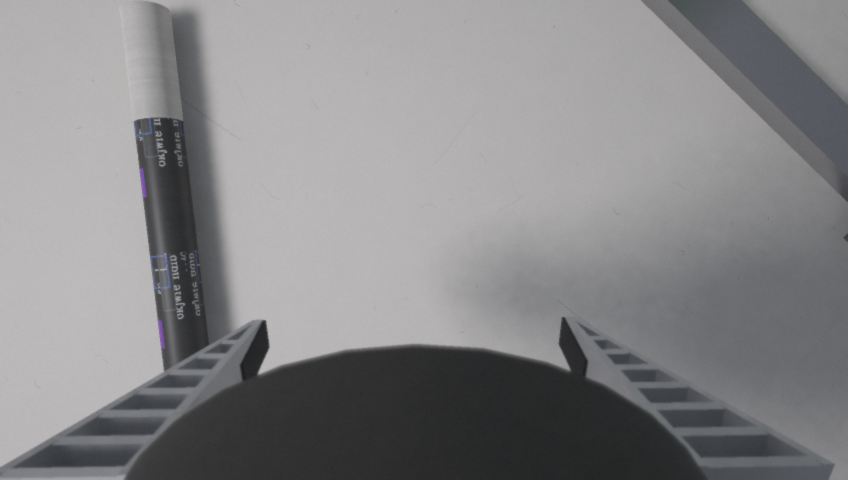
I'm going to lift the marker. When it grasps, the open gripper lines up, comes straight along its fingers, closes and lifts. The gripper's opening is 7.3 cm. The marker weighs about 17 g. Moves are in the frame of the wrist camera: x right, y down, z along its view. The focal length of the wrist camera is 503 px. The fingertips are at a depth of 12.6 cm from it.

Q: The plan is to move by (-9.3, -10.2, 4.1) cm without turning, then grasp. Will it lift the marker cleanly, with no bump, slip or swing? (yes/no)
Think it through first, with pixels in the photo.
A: Open fingertips: (25, 3) and (247, 4)
Their height above the table: 2.2 cm
Way in: clear.
Between the pads: nothing. They close 0.5 cm short of it.
Answer: no

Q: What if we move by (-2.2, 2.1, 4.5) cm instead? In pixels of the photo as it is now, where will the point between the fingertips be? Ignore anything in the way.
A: (351, 368)

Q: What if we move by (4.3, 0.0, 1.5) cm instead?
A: (569, 322)
